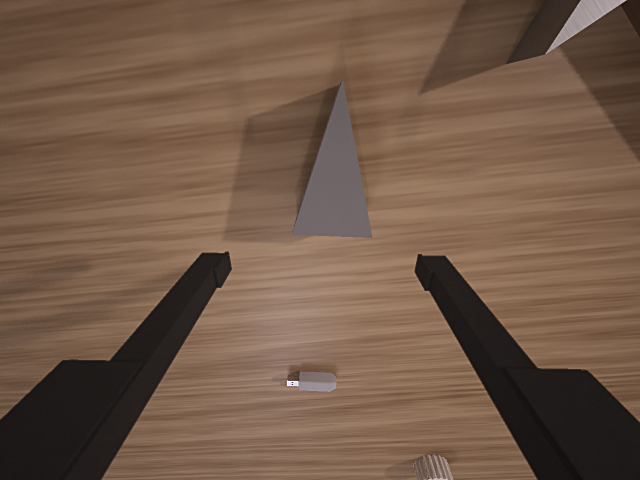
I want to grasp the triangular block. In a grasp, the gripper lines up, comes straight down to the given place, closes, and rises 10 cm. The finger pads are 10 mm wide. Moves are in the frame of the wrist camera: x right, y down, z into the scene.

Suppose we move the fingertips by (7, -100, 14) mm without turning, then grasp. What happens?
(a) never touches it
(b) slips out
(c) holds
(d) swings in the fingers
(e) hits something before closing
a
